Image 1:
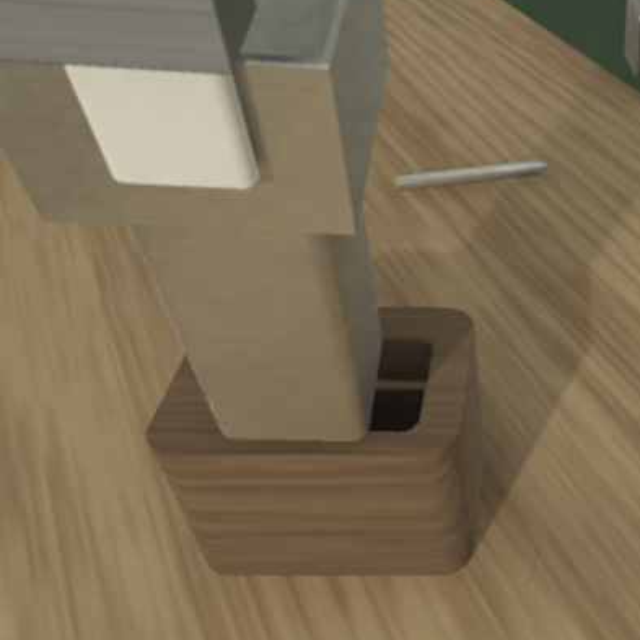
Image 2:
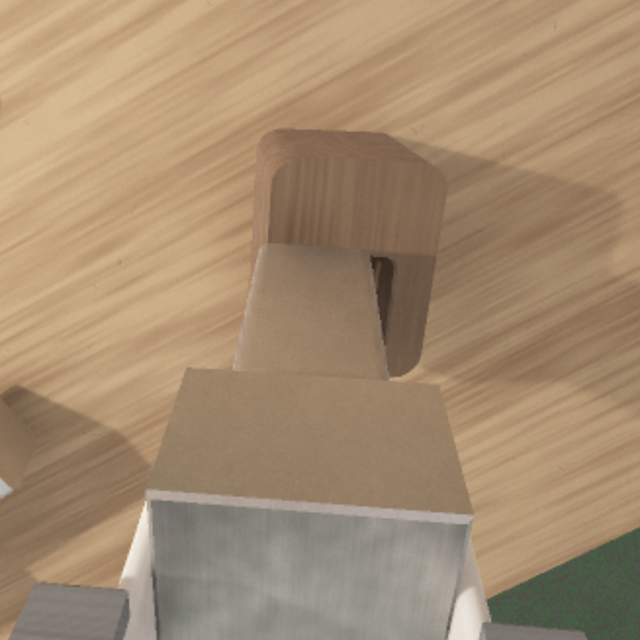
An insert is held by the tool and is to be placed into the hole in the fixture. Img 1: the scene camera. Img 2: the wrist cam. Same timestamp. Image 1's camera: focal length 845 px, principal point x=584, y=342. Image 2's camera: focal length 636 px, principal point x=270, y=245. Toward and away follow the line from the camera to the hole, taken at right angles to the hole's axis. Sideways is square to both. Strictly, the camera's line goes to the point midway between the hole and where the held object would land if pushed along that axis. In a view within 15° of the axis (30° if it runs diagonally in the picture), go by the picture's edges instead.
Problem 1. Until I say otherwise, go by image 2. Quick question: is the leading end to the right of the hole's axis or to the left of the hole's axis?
Left
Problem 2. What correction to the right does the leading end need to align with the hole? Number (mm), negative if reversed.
8
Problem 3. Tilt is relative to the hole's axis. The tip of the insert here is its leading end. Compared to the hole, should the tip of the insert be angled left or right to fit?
Left.
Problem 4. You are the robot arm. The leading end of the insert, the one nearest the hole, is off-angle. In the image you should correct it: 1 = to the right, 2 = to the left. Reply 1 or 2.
2
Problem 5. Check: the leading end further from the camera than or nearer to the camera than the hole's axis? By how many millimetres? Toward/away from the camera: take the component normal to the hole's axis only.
Nearer, 15 mm
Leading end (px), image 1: x=305, y=380
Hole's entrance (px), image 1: x=360, y=380
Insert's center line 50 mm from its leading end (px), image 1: x=268, y=248
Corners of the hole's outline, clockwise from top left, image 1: x=309, y=337, x=434, y=338, x=416, y=429, x=277, y=428
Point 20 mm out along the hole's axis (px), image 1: x=348, y=328
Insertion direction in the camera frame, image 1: [-0.02, 0.75, 0.66]
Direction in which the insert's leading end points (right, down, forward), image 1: [-0.09, 0.62, 0.78]
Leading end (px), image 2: x=311, y=295
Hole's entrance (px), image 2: x=339, y=305
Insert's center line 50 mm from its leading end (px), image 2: x=308, y=385
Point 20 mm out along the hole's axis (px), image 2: x=352, y=331
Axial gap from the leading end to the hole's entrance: 13 mm
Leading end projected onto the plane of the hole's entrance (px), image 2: x=305, y=279
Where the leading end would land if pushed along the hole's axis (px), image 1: x=314, y=414
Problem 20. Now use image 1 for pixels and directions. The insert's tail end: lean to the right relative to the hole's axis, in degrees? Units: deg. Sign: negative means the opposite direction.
0
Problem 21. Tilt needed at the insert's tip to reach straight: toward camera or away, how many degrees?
Toward, 11°
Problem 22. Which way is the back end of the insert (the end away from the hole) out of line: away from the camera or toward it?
Toward it
